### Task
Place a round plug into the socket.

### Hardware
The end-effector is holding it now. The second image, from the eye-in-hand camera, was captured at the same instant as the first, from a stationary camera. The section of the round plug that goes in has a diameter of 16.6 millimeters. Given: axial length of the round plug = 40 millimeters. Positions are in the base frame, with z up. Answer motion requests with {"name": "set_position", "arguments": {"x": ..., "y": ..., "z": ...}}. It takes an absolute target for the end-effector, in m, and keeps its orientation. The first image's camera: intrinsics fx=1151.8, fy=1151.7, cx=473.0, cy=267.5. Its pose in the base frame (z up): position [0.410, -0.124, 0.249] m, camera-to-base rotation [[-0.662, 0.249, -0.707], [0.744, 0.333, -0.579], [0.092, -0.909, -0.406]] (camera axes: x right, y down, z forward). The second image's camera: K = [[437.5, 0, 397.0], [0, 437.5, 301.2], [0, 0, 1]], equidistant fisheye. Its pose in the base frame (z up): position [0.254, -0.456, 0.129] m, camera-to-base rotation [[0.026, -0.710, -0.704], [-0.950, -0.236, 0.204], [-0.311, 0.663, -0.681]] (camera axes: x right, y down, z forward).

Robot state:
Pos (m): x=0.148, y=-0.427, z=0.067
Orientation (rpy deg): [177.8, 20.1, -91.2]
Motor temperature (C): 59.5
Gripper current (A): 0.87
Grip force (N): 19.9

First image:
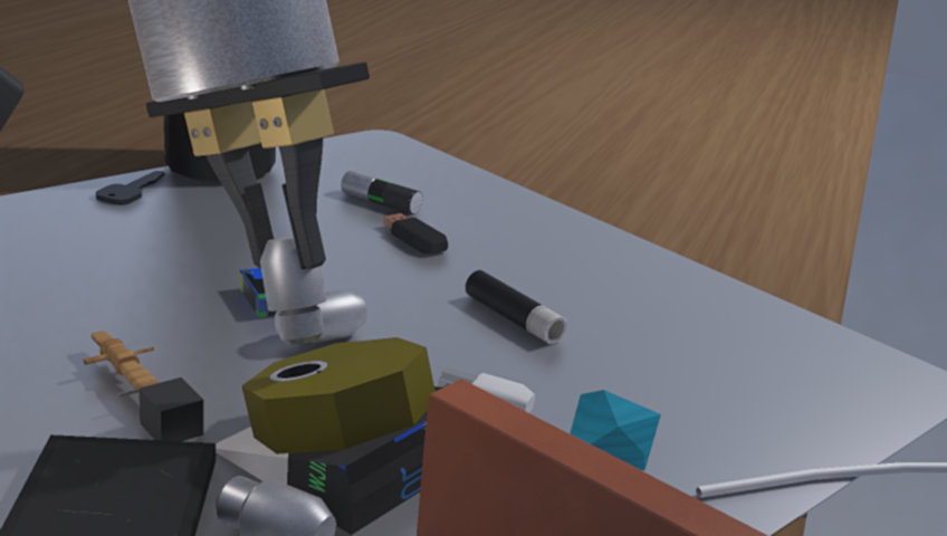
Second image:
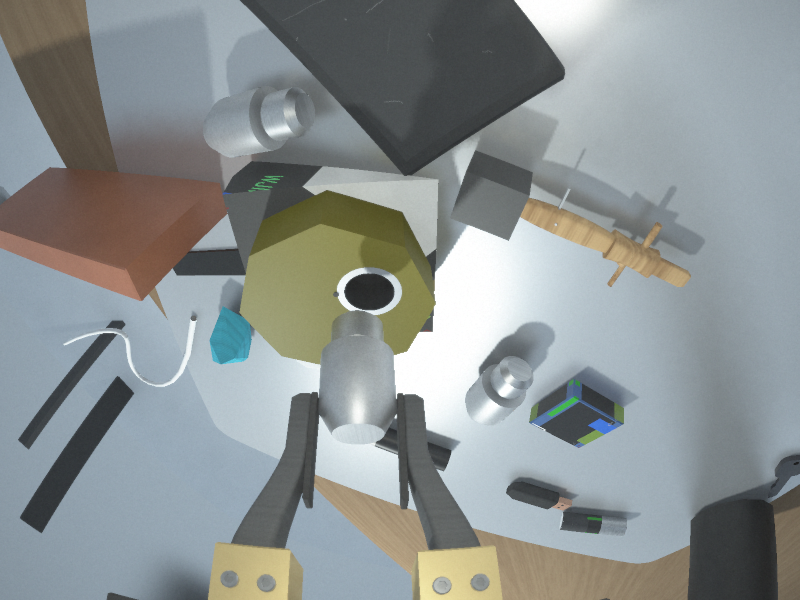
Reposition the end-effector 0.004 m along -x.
{"name": "set_position", "arguments": {"x": 0.144, "y": -0.427, "z": 0.067}}
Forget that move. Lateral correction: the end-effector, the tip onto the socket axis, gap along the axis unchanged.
{"name": "set_position", "arguments": {"x": 0.150, "y": -0.431, "z": 0.066}}
